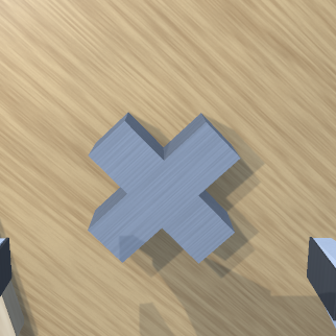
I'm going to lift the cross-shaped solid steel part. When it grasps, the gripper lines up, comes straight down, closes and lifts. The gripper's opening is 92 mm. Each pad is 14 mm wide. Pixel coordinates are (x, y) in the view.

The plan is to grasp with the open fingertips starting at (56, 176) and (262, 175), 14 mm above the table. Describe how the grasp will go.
It's held firmly, and lifts cleanly.
